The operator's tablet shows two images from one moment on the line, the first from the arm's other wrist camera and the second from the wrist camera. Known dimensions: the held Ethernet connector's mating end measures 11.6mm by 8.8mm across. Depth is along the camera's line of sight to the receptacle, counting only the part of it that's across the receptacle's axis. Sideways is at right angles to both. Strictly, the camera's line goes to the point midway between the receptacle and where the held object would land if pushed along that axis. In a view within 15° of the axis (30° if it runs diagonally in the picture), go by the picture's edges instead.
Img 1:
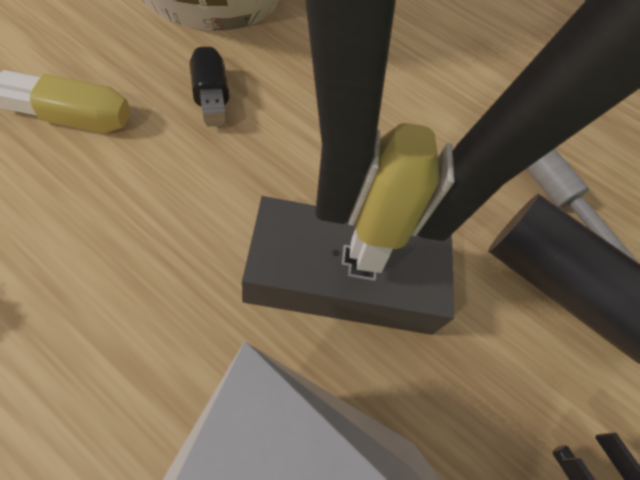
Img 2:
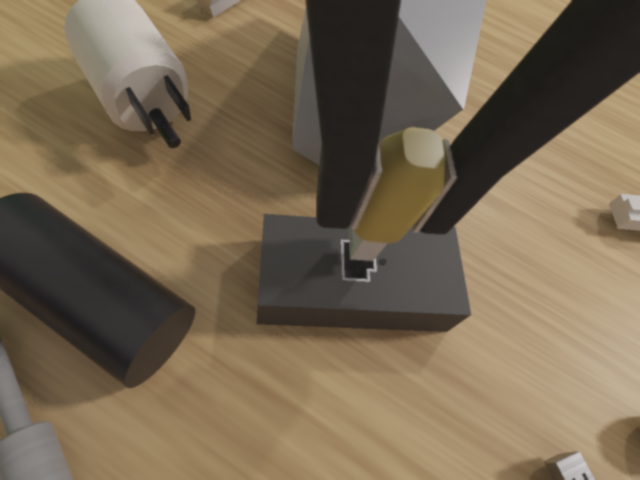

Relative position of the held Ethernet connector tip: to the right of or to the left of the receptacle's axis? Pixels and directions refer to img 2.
Left
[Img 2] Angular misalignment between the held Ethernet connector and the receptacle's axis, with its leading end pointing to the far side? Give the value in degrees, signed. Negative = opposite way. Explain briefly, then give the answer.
If it were straight, the held Ethernet connector would be seen about 31° from end-on
It's seen about 30° from end-on
Its top leans 31 - 30 = 1° to the near side, so its leading end points to the far side
Answer: 1
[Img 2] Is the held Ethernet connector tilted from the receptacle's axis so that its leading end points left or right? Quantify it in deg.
Left, 4°
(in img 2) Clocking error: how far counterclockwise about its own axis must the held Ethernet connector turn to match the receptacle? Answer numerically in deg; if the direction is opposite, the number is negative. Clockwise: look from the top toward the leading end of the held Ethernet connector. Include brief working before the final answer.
Across its leading end, its midline runs from (345,240) to (375,242)
Matched to the receptacle, that would run from (345,239) to (375,242)
So it's rolled about 1° counterclockwise
Answer: -1
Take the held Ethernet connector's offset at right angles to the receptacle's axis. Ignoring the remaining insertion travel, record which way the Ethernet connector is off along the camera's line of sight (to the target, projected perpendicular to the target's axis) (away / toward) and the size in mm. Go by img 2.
Away, 1.9 mm
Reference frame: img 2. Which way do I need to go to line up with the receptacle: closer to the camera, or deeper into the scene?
Closer to the camera.
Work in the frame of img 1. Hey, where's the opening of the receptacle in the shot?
(363,258)
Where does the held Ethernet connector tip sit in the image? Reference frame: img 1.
(369,253)
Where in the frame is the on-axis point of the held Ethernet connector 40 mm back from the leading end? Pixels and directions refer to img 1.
(410,153)
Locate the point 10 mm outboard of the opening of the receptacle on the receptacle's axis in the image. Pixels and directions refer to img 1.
(371,242)
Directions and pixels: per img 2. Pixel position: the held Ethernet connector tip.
(360,241)
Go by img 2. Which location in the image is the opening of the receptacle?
(355,260)
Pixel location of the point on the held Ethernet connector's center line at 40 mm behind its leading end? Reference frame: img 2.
(416,158)
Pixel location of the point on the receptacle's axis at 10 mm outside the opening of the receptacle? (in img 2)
(363,244)
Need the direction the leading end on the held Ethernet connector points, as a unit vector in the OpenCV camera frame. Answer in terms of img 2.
[-0.19, 0.42, 0.89]
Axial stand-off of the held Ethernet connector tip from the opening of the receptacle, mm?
7.7 mm
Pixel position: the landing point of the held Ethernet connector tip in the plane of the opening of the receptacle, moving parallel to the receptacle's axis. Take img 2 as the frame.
(354,253)
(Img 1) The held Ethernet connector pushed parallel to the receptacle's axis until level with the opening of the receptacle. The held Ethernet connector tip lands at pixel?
(363,264)
